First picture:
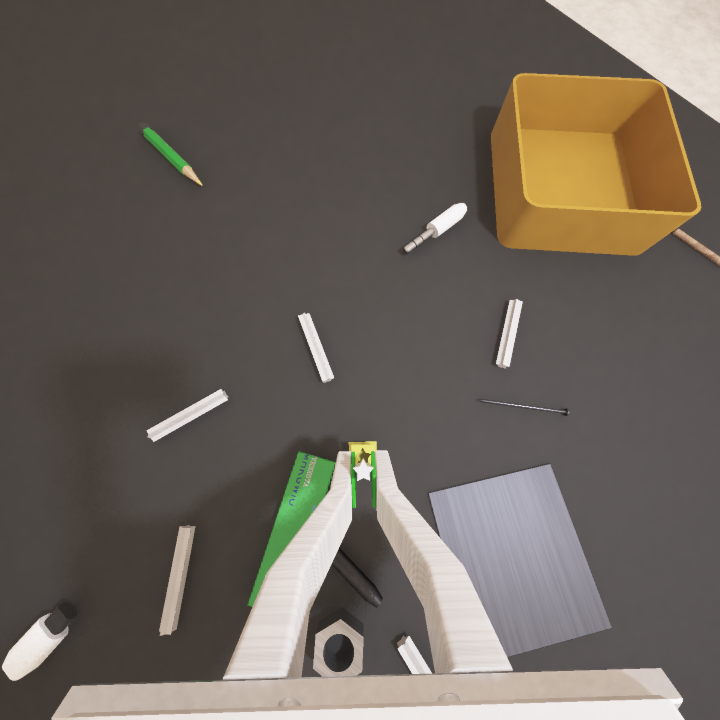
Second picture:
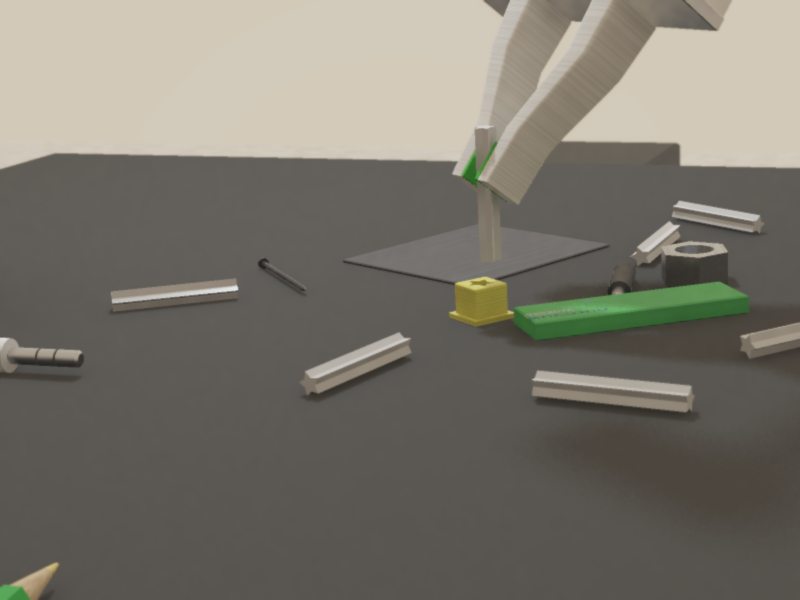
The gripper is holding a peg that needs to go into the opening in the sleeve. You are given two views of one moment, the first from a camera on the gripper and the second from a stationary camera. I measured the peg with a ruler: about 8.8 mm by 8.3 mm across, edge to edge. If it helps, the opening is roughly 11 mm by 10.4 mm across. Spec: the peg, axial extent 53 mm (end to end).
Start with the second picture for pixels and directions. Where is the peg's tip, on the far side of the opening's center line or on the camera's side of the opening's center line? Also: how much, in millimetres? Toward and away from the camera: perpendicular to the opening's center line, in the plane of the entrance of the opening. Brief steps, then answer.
Tip at (489, 260), opening at (480, 282)
Gap along the axis ≈ 8.3 mm
Pushed straight in, it lands at (490, 280)
Its miss has a component of 1.8 px away from the camera
Scale that way ≈ 0.62 px/mm
Offset = 1.8 / 0.62 = 2.9 mm
So: far side, 2.9 mm
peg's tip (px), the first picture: (363, 466)
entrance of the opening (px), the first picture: (362, 456)
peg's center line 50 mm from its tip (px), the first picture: (363, 471)
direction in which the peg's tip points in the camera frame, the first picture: [0.00, 0.28, 0.96]
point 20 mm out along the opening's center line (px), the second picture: (478, 233)
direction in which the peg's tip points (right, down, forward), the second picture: [0.06, 0.97, 0.26]
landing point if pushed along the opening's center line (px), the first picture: (363, 465)

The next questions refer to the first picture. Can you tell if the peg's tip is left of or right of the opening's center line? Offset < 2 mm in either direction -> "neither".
neither
